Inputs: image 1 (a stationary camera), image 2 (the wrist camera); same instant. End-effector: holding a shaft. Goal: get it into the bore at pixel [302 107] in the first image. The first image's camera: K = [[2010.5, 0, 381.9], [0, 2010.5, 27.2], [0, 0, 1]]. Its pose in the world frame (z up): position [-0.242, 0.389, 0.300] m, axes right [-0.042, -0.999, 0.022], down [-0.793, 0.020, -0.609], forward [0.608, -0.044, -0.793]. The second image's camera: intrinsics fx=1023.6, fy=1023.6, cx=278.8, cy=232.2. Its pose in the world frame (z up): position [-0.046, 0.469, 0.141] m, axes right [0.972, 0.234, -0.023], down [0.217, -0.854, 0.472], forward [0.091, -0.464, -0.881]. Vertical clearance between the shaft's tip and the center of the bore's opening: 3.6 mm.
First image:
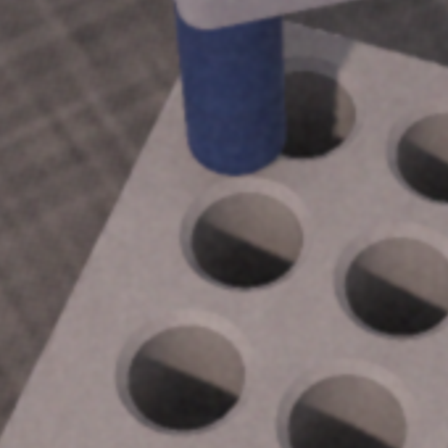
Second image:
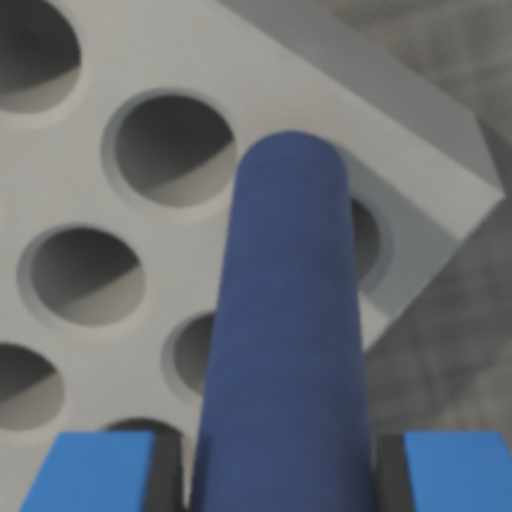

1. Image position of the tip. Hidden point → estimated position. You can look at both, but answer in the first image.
(236,134)

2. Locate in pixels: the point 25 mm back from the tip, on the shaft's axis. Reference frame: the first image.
(231,53)

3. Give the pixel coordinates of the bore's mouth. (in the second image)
(321,248)

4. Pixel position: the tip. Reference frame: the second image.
(291,183)

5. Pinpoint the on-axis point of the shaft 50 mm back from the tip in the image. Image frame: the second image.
(286,367)

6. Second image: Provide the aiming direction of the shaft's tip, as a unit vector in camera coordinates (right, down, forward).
[0.02, -0.47, 0.88]

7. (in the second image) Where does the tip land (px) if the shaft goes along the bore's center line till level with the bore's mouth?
(291,174)

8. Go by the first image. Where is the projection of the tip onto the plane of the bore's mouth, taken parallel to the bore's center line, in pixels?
(236,145)

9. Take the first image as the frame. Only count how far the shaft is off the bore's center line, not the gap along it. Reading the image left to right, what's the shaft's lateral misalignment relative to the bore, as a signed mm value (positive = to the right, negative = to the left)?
-12.5 mm

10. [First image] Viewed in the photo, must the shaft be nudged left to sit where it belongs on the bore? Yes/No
No

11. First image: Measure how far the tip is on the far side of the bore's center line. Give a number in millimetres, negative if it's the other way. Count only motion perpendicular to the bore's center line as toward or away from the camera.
-8.0

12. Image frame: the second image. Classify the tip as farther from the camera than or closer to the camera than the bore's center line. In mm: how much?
closer, 14.0 mm

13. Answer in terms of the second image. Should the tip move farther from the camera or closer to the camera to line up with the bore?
farther

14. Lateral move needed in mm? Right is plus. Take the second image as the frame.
5.0 mm
